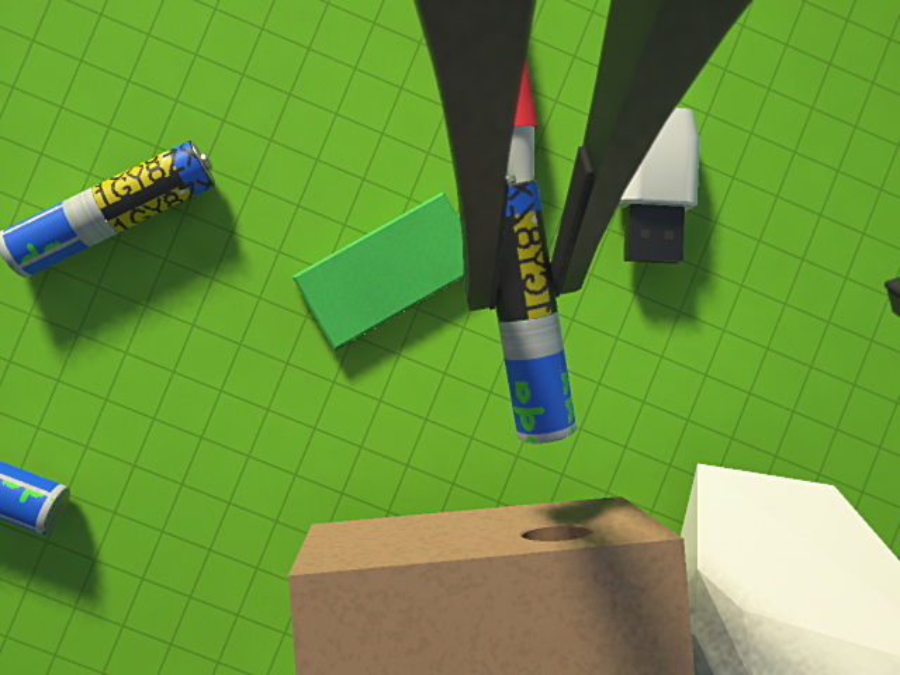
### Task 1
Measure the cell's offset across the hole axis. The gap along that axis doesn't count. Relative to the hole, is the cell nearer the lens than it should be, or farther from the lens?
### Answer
Farther
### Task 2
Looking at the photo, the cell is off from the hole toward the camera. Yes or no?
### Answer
No
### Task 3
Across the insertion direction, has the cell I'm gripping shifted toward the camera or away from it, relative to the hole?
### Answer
It has shifted away from the camera.
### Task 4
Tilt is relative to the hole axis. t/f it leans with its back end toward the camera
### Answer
true
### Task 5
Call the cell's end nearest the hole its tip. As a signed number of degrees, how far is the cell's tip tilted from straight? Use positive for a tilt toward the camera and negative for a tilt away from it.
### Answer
-10.6°
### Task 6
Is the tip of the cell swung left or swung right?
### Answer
It's swung right.
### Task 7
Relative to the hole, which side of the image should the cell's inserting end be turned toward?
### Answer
Left
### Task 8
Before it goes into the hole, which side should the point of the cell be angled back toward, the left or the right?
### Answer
It should be angled back toward the left.
